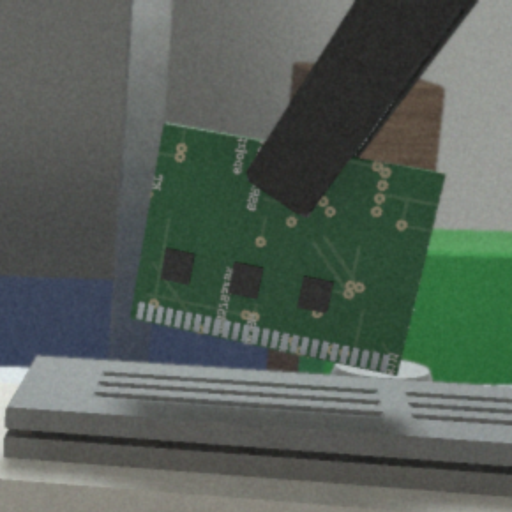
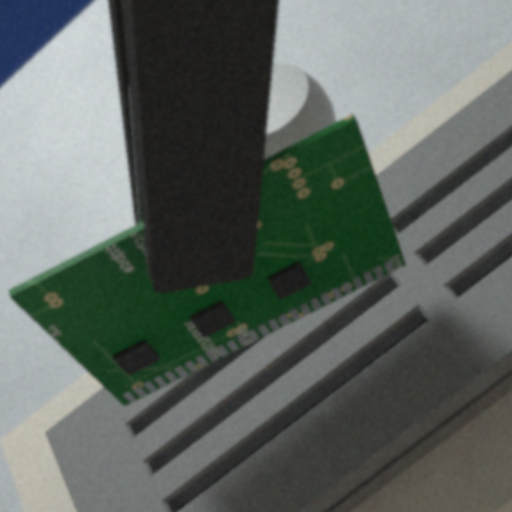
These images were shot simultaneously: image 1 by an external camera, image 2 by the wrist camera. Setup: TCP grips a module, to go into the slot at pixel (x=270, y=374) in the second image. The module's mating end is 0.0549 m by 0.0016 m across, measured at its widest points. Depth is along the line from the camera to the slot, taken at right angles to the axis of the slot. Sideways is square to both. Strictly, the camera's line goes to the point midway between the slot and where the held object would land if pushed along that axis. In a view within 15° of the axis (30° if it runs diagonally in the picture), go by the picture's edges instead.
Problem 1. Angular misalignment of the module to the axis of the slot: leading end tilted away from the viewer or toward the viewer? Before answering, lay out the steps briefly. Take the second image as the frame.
Leading end at (262, 333)
10 mm back along its center line: (245, 307)
If it were straight, that would be at (237, 306)
The difference has a component of 5.7 px toward the viewer
At about 4.65 px/mm, that's 5.7 / 4.65 = 1.2 mm
Its back end leans asin(1.2 / 10) = 7° that way, so its leading end points away from the viewer
Answer: away
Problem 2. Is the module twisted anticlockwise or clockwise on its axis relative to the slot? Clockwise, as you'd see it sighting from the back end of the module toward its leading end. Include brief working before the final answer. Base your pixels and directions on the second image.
Across its leading end, its midline runs from (127, 401) to (400, 264)
Matched to the slot, that would run from (135, 419) to (389, 248)
So it's rolled about 9° clockwise
Answer: clockwise
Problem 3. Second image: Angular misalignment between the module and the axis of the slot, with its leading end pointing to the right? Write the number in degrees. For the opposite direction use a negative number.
-5
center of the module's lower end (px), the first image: (260, 346)
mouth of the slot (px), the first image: (237, 392)
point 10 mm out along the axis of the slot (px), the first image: (240, 345)
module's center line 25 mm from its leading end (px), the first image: (285, 227)
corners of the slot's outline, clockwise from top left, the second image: (146, 461), (389, 274), (398, 284), (151, 473)
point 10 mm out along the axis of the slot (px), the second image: (246, 350)
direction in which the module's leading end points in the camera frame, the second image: [0.32, 0.52, 0.79]
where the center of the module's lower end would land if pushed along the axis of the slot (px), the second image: (285, 357)
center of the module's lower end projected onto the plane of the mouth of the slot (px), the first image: (256, 393)
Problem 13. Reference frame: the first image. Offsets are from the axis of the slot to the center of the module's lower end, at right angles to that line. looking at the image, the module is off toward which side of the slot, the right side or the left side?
the right side
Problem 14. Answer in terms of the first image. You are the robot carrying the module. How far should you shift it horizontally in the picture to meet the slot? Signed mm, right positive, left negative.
-4.0 mm
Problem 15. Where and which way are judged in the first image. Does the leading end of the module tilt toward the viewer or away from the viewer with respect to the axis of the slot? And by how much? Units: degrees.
away, 6°
